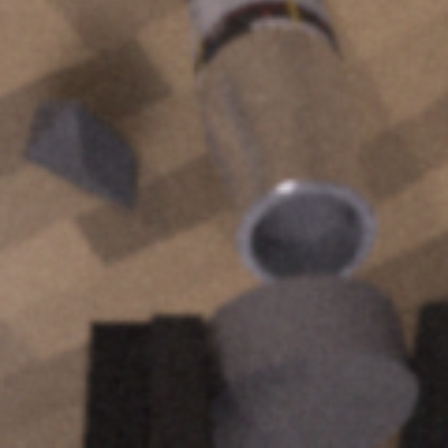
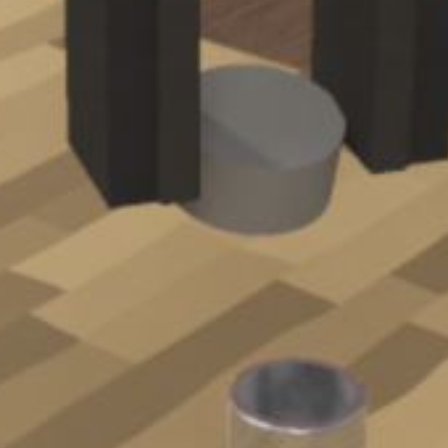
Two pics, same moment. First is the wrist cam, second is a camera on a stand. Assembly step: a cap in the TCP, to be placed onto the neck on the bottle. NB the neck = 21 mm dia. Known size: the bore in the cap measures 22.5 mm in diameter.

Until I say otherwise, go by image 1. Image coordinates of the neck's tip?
(307, 239)
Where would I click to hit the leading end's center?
(296, 336)
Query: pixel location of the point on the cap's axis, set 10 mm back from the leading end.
(309, 398)
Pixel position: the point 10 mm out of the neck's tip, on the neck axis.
(316, 277)
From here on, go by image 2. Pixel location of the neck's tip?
(297, 392)
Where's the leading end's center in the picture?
(246, 182)
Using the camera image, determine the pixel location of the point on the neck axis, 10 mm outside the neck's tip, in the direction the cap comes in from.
(299, 335)
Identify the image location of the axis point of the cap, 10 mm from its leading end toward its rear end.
(256, 128)
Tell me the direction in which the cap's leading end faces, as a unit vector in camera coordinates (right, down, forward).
[-0.08, 0.76, 0.64]
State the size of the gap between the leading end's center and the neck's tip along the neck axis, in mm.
32.8 mm
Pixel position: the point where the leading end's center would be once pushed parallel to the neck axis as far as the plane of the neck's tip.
(243, 373)
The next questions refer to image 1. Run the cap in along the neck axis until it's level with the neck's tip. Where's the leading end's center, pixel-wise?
(270, 199)
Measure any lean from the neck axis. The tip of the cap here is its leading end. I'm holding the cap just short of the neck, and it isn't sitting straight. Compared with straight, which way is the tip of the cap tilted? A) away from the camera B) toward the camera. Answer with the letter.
B
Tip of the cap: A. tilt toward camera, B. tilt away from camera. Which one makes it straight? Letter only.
B
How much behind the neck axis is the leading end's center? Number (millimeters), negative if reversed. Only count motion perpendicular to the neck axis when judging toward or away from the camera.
-8.7
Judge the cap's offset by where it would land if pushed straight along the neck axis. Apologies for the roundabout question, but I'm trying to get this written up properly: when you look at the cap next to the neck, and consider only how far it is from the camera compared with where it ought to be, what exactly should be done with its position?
Move it farther from the camera
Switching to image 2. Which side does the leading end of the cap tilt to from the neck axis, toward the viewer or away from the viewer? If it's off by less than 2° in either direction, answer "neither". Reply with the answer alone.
Away
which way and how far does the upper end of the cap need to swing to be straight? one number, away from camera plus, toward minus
+11°
